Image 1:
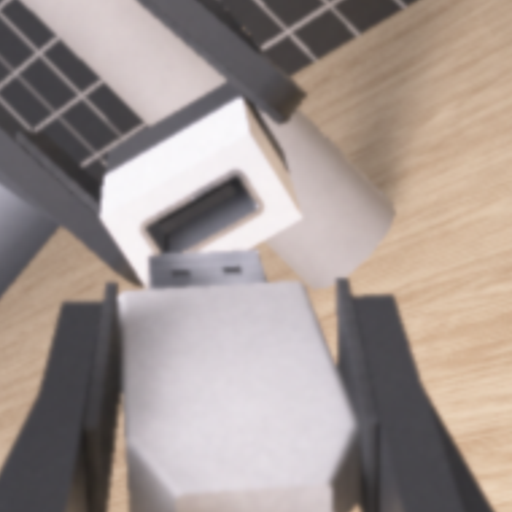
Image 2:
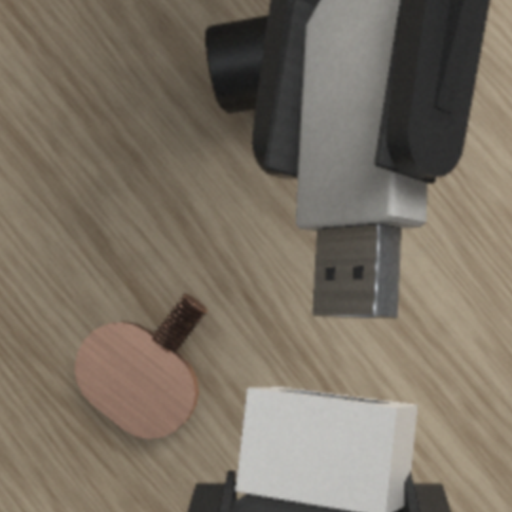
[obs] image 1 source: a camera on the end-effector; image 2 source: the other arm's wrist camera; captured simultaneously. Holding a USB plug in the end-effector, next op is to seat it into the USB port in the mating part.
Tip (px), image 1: (202, 270)
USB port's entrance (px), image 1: (201, 217)
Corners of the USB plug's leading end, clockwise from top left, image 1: (146, 254), (257, 247), (258, 286), (147, 293)
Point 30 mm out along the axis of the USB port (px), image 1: (212, 342)
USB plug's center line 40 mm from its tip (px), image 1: (244, 468)
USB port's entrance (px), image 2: (334, 396)
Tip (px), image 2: (353, 317)
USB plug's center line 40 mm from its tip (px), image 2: (368, 23)
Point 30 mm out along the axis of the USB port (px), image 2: (359, 170)
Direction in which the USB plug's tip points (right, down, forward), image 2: [-0.05, 0.99, -0.09]
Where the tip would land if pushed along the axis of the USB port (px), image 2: (345, 397)
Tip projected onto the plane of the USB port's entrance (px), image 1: (199, 231)
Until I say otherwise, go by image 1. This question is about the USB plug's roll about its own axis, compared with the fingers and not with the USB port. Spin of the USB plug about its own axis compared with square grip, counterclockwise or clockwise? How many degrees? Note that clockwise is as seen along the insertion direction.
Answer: 0 degrees
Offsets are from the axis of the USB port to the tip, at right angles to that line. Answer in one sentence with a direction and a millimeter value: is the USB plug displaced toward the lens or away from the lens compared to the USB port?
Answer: It is displaced 2 mm away from the lens.
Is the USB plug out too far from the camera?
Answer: Yes
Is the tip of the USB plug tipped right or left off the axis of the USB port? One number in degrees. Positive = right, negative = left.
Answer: -3
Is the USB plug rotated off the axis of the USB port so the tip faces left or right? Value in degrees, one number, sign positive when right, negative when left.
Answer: -3
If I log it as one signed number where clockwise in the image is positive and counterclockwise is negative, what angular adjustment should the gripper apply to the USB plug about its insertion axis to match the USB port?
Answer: -29°
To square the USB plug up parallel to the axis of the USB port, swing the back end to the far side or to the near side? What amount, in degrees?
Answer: Far side, 2 degrees
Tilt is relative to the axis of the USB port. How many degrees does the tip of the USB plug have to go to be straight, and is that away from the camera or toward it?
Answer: 2°, toward the camera
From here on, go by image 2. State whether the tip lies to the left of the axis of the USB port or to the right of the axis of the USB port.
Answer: Right
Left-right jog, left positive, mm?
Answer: 1 mm
